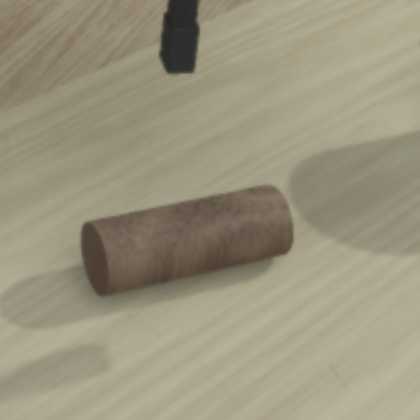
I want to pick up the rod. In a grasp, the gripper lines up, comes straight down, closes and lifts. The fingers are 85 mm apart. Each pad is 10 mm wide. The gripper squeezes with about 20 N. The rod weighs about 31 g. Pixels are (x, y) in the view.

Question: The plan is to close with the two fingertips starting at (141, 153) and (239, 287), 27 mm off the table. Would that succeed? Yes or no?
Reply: No
